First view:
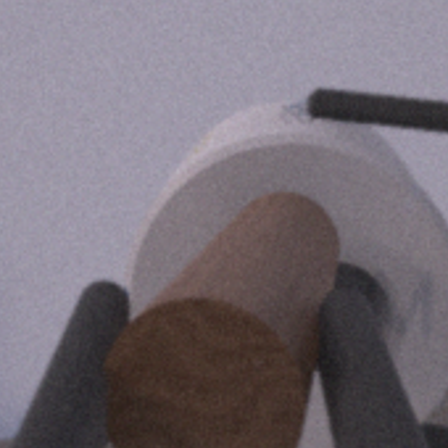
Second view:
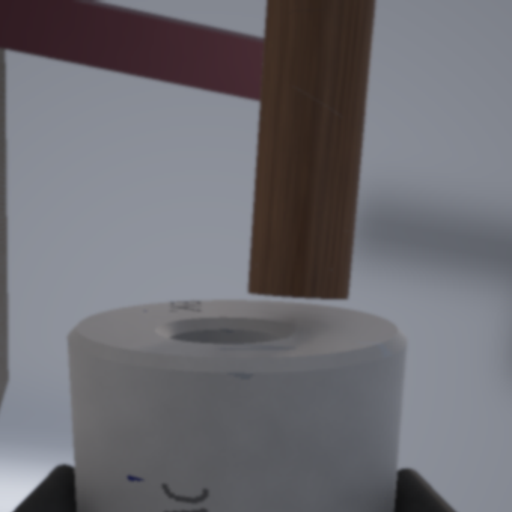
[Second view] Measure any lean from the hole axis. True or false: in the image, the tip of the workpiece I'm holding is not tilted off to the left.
False
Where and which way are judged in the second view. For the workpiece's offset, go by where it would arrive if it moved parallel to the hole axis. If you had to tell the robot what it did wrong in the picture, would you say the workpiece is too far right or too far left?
I'd say it's too far right.
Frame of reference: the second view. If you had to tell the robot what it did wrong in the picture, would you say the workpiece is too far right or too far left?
I'd say it's too far right.
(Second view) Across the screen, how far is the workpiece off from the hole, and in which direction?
12.8 mm to the right
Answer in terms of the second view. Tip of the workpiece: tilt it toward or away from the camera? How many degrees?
Away, 5°
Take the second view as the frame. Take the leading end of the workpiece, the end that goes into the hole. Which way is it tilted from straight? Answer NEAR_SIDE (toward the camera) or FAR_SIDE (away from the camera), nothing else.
NEAR_SIDE
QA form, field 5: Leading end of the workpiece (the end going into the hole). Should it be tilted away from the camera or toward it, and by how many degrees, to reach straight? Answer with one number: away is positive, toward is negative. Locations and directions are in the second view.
5°
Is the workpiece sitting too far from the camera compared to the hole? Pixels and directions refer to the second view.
Yes
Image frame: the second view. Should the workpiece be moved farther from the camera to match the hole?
No
